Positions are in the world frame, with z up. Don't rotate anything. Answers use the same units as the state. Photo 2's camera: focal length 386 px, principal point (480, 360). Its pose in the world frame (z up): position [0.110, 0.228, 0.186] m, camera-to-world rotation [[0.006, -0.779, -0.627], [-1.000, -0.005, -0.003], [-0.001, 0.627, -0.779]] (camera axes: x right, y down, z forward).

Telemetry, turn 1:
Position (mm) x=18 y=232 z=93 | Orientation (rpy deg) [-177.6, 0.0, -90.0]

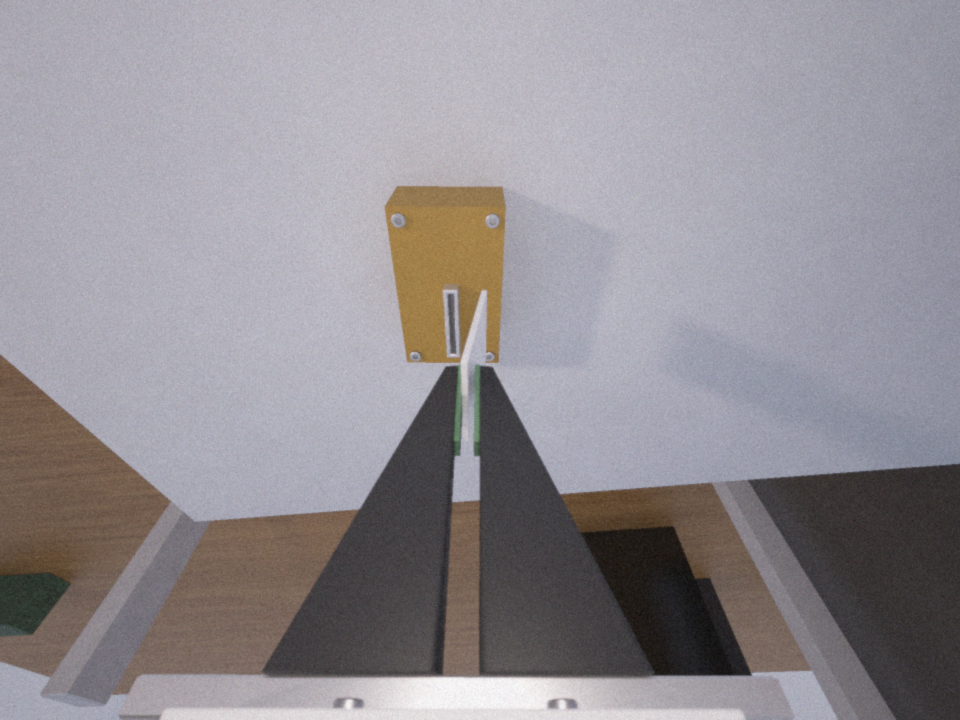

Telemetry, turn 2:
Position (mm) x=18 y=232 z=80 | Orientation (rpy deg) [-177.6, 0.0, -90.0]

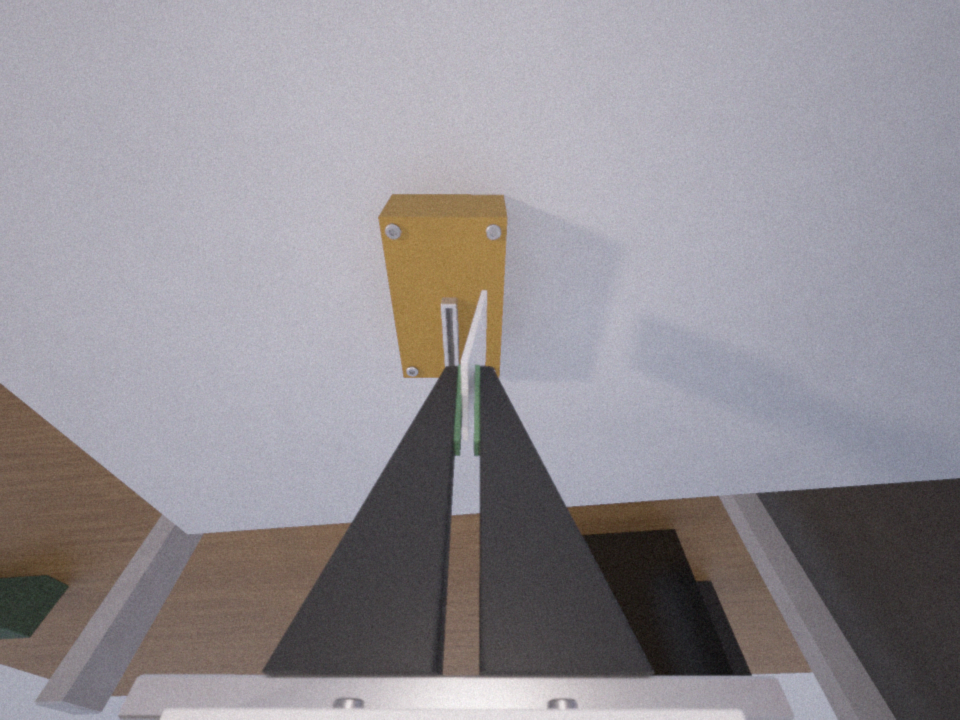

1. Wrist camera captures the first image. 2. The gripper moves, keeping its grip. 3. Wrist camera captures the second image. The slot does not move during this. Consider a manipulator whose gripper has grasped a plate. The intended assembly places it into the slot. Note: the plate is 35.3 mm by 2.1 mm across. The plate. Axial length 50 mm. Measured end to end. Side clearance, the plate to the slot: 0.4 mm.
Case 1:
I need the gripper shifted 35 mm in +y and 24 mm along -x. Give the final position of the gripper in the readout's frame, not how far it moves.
x=-6 y=267 z=80
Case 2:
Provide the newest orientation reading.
[-177.6, 0.0, -90.0]
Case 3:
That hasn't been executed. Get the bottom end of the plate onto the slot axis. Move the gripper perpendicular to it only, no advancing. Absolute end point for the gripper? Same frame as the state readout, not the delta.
x=4 y=248 z=80
